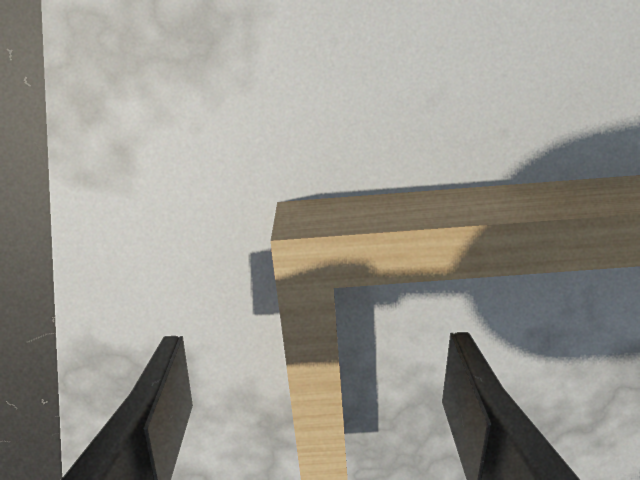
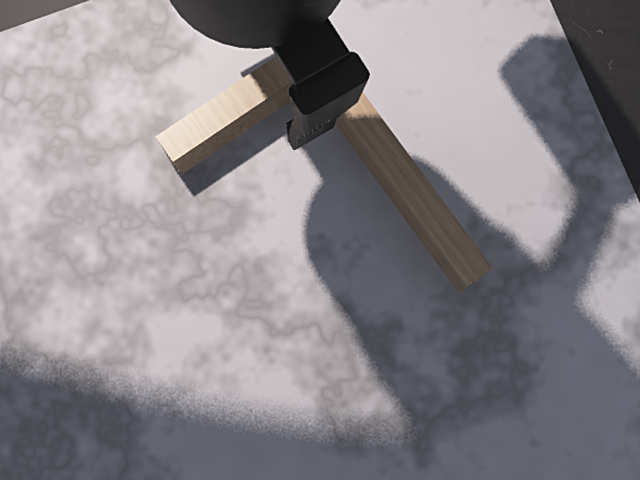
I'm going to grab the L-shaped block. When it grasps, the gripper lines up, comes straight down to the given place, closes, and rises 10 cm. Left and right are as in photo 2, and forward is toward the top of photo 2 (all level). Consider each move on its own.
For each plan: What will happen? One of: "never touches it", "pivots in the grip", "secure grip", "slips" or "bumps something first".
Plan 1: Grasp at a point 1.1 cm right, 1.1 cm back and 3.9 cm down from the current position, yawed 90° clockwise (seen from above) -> bumps something first
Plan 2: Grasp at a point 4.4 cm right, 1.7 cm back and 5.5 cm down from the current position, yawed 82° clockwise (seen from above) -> bumps something first
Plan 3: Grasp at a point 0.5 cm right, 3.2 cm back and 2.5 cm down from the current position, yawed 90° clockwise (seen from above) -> bumps something first
